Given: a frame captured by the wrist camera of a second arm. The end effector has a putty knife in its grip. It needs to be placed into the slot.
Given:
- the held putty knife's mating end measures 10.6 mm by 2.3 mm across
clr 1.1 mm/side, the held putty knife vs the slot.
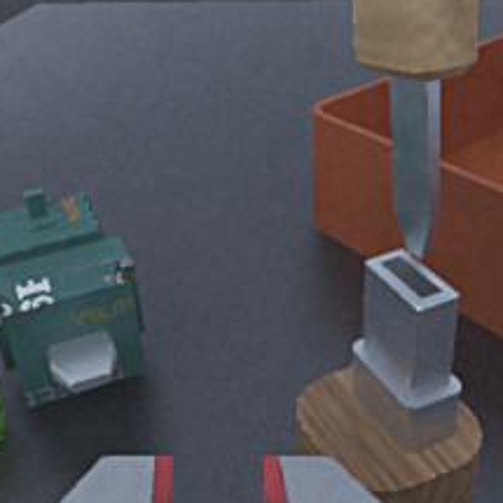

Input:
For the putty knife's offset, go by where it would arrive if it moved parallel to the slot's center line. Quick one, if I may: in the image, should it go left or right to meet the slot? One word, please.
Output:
left
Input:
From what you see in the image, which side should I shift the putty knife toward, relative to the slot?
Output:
The left
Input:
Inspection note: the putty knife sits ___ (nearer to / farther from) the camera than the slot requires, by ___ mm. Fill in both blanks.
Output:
Farther from, 6 mm
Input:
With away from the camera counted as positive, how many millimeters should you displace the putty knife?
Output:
-6 mm
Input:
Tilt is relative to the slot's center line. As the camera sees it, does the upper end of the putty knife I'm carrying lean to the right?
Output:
No
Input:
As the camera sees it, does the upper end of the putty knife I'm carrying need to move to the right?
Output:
Yes
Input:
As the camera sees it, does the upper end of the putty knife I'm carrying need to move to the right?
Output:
Yes
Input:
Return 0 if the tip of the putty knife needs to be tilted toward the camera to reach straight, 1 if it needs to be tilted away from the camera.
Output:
1
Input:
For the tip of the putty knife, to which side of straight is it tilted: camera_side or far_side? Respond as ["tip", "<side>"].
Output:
["tip", "camera_side"]
